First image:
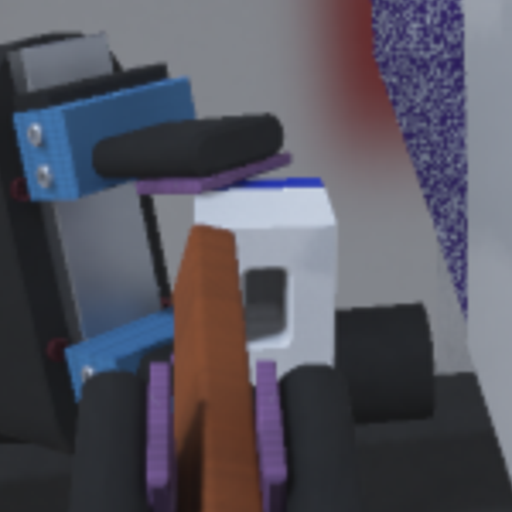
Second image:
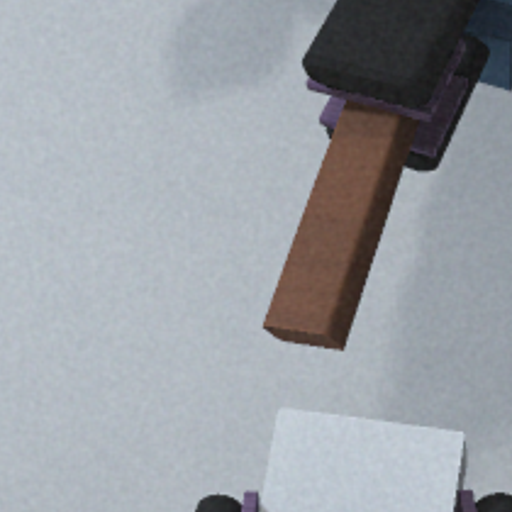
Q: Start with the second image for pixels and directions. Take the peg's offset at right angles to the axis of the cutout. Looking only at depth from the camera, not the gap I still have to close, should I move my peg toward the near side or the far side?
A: Toward the far side.
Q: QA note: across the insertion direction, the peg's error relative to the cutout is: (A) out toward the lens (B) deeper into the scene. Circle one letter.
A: A
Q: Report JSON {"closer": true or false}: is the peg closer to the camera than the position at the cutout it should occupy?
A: {"closer": true}
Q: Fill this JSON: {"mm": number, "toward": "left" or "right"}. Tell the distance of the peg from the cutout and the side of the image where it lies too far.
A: {"mm": 14.5, "toward": "left"}
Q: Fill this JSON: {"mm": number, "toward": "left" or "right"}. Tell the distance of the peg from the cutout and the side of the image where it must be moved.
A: {"mm": 14.5, "toward": "right"}
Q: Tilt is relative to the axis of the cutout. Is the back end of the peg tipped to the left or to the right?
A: right
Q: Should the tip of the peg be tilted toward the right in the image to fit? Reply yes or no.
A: yes
